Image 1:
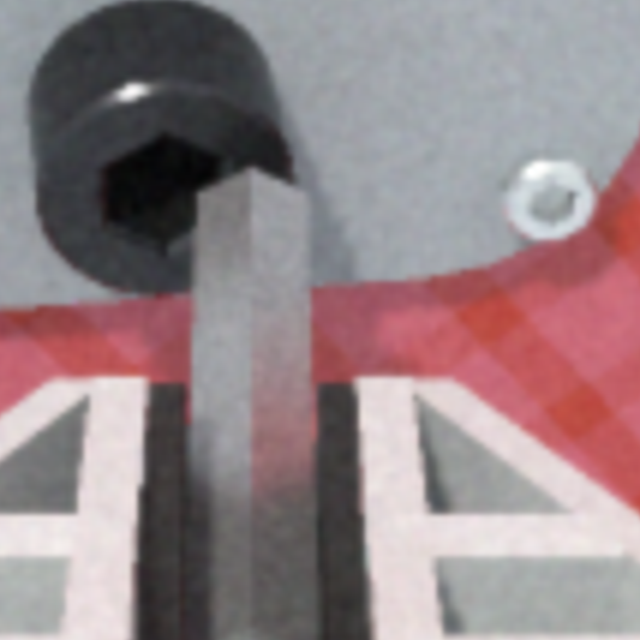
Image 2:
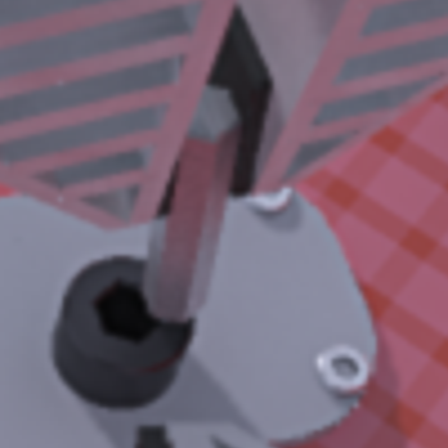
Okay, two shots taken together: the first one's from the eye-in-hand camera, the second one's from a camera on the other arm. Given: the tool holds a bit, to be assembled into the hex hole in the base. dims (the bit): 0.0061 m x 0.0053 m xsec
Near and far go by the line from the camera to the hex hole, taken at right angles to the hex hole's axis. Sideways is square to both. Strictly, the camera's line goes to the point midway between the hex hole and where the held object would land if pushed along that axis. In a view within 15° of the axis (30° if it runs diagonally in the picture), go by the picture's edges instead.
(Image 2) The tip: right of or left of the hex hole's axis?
Right
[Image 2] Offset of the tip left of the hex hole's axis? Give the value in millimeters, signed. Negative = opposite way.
-3.4
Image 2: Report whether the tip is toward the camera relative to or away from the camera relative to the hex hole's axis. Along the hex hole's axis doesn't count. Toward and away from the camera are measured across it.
Away
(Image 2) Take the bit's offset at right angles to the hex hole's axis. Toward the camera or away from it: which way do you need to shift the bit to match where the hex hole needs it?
Toward
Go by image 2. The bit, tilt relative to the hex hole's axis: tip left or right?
Right
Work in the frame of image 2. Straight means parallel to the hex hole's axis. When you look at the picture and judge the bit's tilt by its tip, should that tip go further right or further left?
The tip should go further left.
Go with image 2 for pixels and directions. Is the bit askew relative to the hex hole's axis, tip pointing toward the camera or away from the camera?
Away
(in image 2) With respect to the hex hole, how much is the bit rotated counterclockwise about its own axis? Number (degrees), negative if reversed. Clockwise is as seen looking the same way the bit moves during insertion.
0
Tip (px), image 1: (251, 215)
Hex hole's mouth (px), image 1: (166, 195)
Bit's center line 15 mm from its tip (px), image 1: (251, 411)
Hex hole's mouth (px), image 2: (129, 311)
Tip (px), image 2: (173, 297)
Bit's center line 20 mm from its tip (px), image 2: (192, 188)
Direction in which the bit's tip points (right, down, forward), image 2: [0.10, 0.52, 0.85]
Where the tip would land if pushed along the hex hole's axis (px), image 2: (170, 306)
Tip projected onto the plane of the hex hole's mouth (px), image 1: (247, 194)
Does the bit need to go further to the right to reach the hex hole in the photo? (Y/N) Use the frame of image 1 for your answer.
N
